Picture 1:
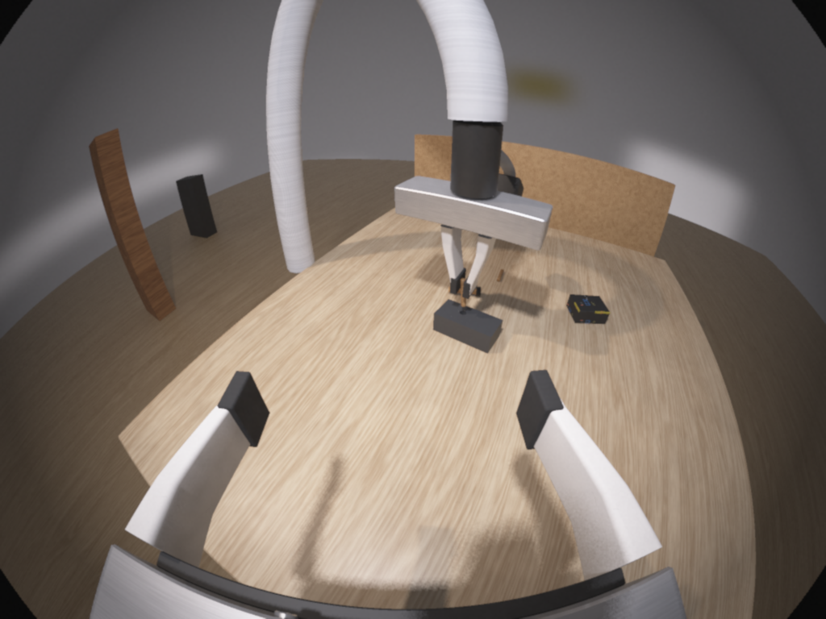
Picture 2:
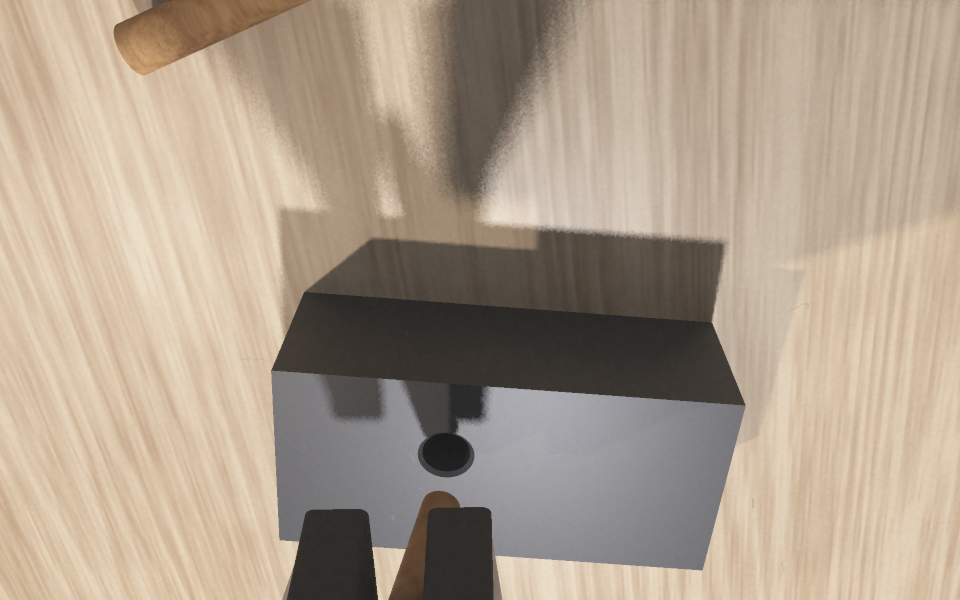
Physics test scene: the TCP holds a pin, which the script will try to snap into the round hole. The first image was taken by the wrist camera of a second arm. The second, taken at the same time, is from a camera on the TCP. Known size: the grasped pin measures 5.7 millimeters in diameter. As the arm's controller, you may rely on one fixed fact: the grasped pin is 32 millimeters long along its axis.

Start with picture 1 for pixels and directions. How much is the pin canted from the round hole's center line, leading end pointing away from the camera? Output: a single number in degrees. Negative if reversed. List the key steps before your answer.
If it were straight, the pin would be seen about 54° from end-on
It's seen about 60° from end-on
Its rear end leans 60 - 54 = 6° further from the camera, so its leading end points nearer to the camera
Answer: -6
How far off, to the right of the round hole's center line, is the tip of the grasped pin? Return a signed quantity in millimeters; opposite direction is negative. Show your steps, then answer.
Leading end at (463, 305), round hole at (463, 312)
Gap along the axis ≈ 9.9 mm
Pushed straight in, it lands at (462, 312)
Its miss has a component of 0.4 px to the left
Scale that way ≈ 0.89 px/mm
Offset = 0.4 / 0.89 = 0.4 mm
Answer: -0.4
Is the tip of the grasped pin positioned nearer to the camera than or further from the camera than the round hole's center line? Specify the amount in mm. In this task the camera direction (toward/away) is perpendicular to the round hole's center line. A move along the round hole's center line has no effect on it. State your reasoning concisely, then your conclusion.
Picture 1: leading end at (463, 305), round hole at (463, 312)
Picture 2: leading end at (442, 504), round hole at (446, 455)
Let g be the gap along the axis, d the offset away from picture 1's camera, and s the offset to the right in picture 1
s ≈ -0.4 mm
In picture 1 it looks 7.2 mm out along the axis: 0.79 g + 0.61 d = 7.2
In picture 2 it looks 7.1 mm out along the axis: 0.62 g - 0.71 d - 0.32 s = 7.1
Solving: g = 10.0 mm, d = -1.1 mm
Answer: nearer, 1.1 mm
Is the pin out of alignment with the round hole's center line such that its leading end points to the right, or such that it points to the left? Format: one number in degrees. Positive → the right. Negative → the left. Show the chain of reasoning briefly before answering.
Leading end at (463, 305)
30 mm back along its center line: (463, 281)
If it were straight, that would be at (466, 282)
The difference has a component of 3.1 px to the left
At about 0.95 px/mm, that's 3.1 / 0.95 = 3.3 mm
Its rear end leans asin(3.3 / 30) = 6° that way, so its leading end points to the right
Answer: 6
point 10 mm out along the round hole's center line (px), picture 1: (464, 305)
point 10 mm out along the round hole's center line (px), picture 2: (442, 498)
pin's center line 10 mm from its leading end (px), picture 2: (427, 550)
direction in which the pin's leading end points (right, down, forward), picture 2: [0.16, -0.42, 0.89]
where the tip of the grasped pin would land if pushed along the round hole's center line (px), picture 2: (446, 460)
